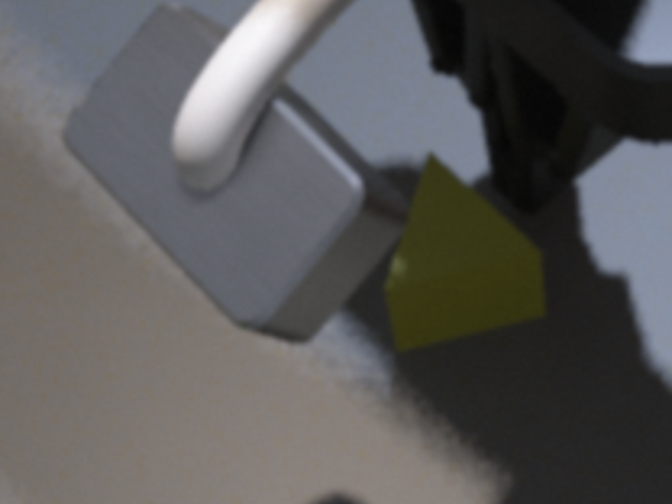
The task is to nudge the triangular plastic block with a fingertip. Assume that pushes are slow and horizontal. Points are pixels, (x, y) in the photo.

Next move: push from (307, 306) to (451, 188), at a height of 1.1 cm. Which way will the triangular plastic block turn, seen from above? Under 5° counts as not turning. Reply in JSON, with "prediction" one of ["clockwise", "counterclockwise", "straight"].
{"prediction": "clockwise"}
